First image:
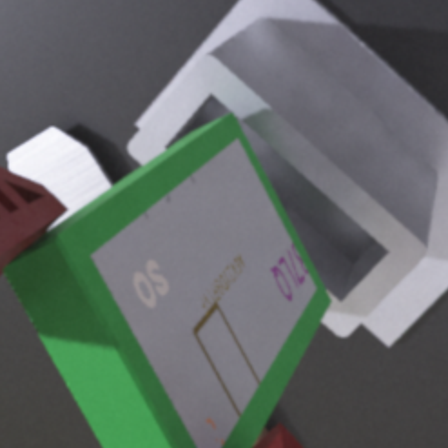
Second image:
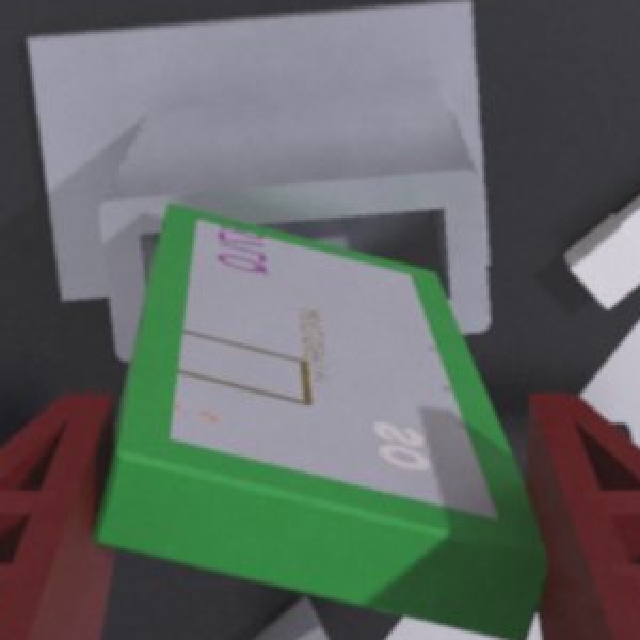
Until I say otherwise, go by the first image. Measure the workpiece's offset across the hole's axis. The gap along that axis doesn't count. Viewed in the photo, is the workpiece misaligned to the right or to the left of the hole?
Left
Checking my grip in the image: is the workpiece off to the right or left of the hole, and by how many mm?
Left, 1.6 mm
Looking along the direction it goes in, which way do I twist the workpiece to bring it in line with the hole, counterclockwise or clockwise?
Twist it 21.1° counterclockwise.
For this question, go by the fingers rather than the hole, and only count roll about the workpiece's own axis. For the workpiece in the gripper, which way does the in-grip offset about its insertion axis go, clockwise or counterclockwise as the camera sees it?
clockwise
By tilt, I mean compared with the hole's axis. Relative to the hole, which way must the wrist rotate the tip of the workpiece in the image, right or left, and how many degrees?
Left, 3.2 degrees
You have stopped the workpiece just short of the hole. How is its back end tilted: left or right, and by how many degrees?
Left, 3.2°
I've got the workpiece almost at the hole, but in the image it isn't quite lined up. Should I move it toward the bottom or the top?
top
